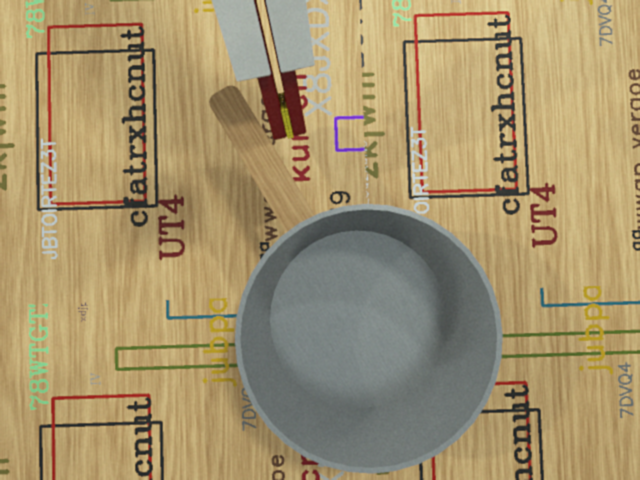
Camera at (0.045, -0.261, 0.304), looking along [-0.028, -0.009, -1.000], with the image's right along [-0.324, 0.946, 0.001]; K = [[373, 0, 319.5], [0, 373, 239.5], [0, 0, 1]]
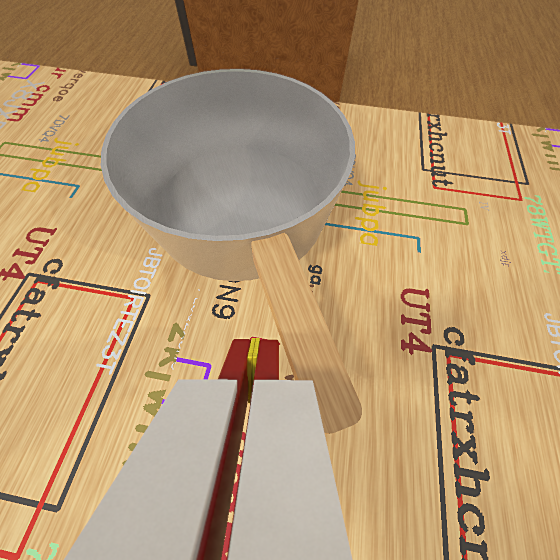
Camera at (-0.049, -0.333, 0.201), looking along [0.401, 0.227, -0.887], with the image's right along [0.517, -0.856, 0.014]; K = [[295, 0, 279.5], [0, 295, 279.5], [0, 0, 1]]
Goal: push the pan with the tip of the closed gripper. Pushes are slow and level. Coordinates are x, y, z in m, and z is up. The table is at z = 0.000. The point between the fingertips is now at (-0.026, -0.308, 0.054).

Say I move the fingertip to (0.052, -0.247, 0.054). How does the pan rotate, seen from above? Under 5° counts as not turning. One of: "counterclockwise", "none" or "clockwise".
none

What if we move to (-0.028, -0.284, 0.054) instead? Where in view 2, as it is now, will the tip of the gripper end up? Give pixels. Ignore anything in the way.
(214, 337)

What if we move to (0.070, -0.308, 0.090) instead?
(354, 181)
